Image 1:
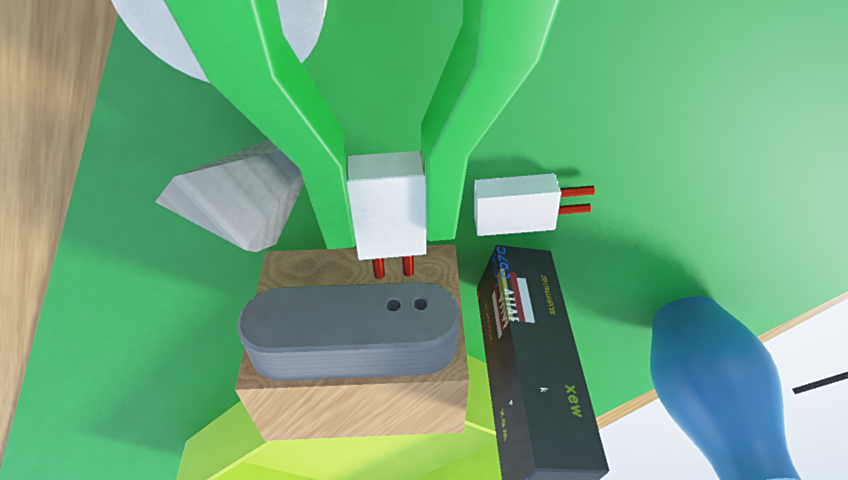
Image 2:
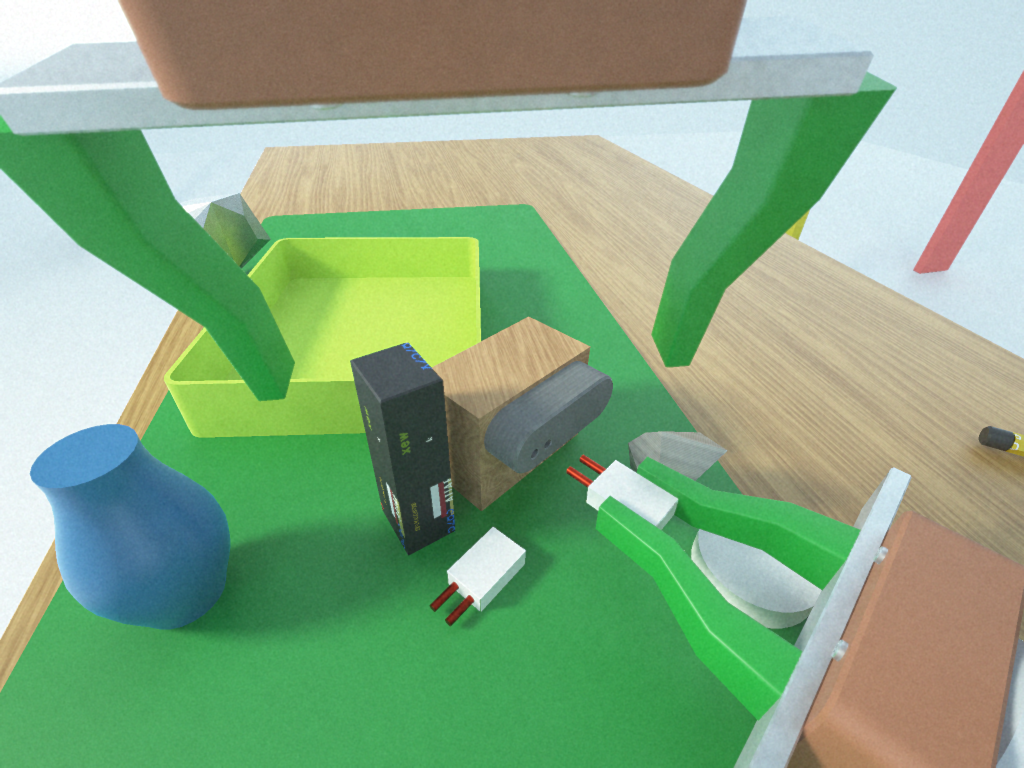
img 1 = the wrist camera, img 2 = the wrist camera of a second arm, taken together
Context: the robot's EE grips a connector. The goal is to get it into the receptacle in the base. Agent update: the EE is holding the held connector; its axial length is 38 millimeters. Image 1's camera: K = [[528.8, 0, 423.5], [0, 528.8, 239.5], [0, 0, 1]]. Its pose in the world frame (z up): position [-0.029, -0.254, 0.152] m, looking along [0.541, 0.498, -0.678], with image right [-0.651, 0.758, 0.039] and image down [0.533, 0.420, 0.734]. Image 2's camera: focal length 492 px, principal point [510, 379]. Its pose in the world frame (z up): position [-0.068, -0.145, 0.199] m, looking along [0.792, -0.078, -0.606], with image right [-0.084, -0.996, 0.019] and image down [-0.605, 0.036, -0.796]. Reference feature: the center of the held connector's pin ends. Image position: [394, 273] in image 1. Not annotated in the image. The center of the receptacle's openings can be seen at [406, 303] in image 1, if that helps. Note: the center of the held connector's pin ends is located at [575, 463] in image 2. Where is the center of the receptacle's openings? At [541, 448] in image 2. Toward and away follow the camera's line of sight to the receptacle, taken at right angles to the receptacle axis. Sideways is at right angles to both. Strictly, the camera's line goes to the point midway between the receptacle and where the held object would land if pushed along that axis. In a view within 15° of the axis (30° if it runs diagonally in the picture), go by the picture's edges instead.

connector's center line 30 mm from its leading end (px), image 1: [387, 192]
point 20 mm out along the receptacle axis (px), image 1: [404, 259]
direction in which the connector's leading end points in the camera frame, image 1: [0.01, 0.68, 0.73]
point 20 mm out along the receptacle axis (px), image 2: [582, 476]
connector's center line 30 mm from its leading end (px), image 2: [642, 508]
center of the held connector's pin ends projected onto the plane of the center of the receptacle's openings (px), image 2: [546, 445]
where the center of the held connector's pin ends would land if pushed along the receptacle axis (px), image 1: [396, 304]
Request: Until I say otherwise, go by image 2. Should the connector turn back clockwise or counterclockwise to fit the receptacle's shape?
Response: clockwise
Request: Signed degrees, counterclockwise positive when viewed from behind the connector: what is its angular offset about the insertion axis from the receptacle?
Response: +4
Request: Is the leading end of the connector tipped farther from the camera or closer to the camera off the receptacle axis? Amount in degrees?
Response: 0°
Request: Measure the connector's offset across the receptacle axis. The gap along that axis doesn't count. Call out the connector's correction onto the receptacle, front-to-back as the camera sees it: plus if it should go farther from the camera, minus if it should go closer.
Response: -1.9 mm
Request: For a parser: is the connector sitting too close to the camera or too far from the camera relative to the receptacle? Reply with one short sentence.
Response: It is too far from the camera.
